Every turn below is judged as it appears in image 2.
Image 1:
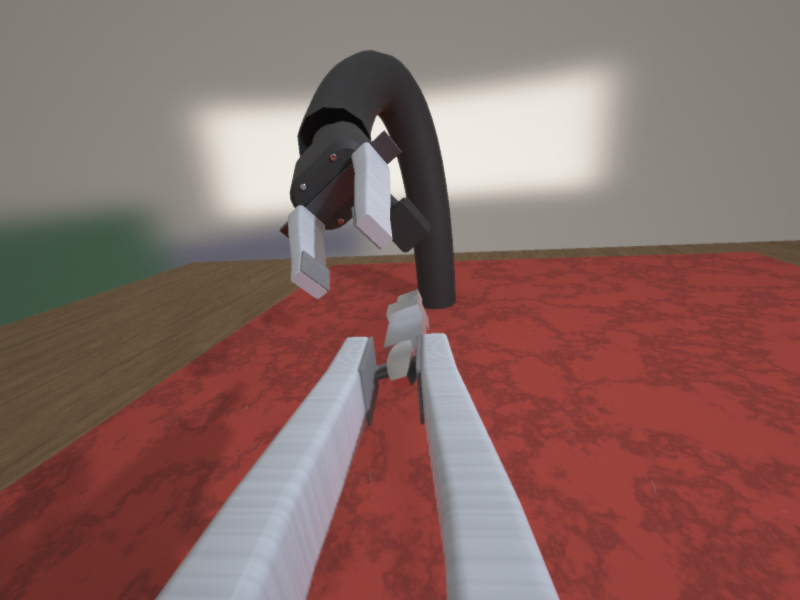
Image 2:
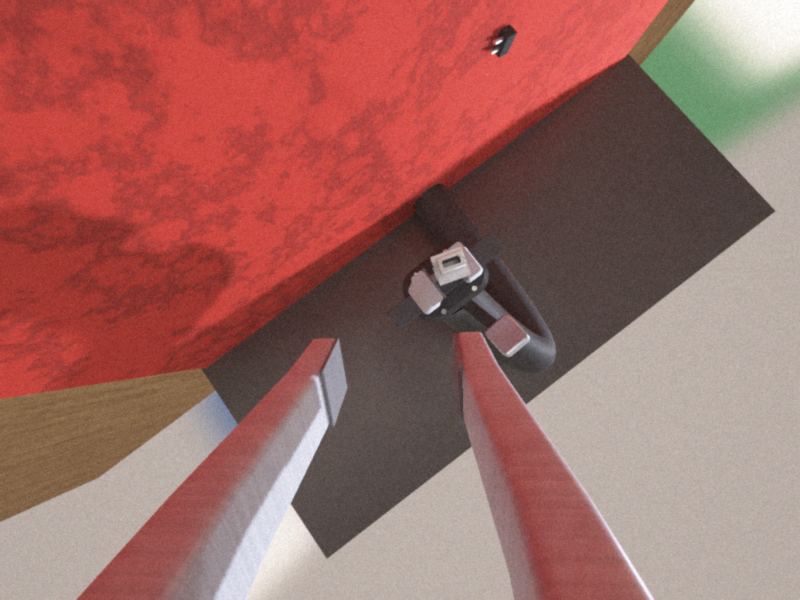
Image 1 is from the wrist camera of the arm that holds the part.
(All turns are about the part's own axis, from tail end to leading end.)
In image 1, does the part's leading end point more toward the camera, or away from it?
away
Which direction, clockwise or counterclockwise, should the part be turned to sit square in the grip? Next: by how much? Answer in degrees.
18 degrees counterclockwise
